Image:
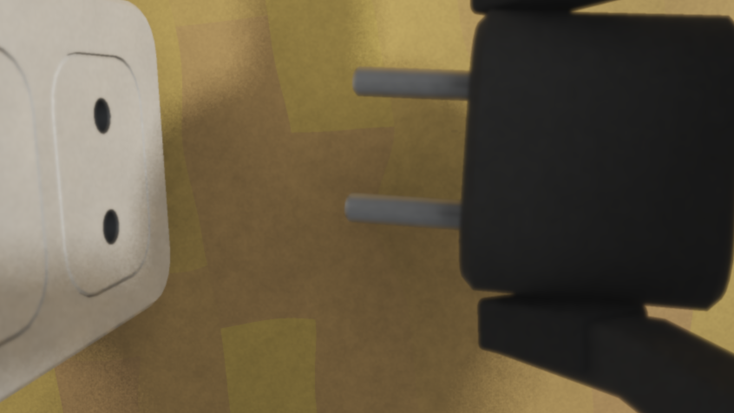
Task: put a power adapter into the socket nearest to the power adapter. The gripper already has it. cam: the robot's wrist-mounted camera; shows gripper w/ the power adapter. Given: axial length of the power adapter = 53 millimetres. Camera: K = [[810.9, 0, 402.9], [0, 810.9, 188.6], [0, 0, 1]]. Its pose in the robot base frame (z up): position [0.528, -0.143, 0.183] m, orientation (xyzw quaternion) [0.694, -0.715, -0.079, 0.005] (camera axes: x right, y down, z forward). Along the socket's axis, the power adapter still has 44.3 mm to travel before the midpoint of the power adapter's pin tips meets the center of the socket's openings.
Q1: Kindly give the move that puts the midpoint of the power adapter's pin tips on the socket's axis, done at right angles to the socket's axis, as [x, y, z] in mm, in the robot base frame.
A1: [-4.1, 0.0, -10.9]
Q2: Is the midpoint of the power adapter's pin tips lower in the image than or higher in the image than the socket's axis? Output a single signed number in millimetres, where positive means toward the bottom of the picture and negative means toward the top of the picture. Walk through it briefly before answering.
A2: Tip at (351, 144), socket at (106, 171)
Gap along the axis ≈ 44.3 mm
Pushed straight in, it lands at (72, 152)
Its miss has a component of 20.2 px toward the top of the picture
Scale that way ≈ 6.12 px/mm
Offset = 20.2 / 6.12 = 3.3 mm
Answer: -3.3
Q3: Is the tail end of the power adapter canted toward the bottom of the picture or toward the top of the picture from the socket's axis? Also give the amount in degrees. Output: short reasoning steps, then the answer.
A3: Tip at (351, 144)
50 mm back along its center line: (699, 164)
If it were straight, that would be at (694, 133)
The difference has a component of 30.2 px toward the bottom of the picture
At about 7.08 px/mm, that's 30.2 / 7.08 = 4.3 mm
Its tail end leans asin(4.3 / 50) = 5° that way, so its tip points toward the top of the picture
Answer: 5 degrees down
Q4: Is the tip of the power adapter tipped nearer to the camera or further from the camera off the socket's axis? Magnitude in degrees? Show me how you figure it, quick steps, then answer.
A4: If it were straight, the power adapter would be seen about 80° from end-on
It's seen about 75° from end-on
Its tail end leans 80 - 75 = 5° nearer to the camera, so its tip points further from the camera
Answer: 5 degrees further
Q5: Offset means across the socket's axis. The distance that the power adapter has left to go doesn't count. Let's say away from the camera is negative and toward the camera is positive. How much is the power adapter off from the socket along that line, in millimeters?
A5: +11.2 mm
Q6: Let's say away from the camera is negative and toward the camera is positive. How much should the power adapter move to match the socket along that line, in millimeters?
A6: -11.2 mm
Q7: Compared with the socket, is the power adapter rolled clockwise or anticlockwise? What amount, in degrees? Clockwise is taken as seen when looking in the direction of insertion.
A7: 6 degrees clockwise
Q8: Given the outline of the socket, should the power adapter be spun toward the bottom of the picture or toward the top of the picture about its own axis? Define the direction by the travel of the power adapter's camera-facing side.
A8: Down
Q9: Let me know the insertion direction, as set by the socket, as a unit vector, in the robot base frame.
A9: [0.00, 1.00, 0.00]
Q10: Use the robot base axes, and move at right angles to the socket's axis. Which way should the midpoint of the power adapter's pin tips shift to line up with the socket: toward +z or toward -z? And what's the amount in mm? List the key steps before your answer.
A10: Move toward the bottom of the picture ≈ 3.3 mm, along [-1.00, 0.00, 0.07]
Move further from the camera ≈ 11.2 mm, along [-0.07, 0.00, -1.00]
z: 3.3 × 0.07 + 11.2 × -1.0 = -11.0 mm
Answer: 11.0 mm -z
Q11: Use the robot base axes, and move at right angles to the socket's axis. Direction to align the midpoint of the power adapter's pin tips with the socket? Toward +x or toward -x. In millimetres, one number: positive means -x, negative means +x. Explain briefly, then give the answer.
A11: Move toward the bottom of the picture ≈ 3.3 mm, along [-1.00, 0.00, 0.07]
Move further from the camera ≈ 11.2 mm, along [-0.07, 0.00, -1.00]
x: 3.3 × -1.0 + 11.2 × -0.07 = -4.1 mm
Answer: 4.1
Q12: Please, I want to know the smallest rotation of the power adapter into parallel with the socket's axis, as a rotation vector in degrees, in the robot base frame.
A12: [6, 0, 4]
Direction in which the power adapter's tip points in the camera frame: [-0.98, -0.07, 0.19]
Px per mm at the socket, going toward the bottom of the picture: 5.9
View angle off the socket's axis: 64 degrees
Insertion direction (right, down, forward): [-0.99, 0.02, 0.11]
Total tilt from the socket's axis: 7 degrees
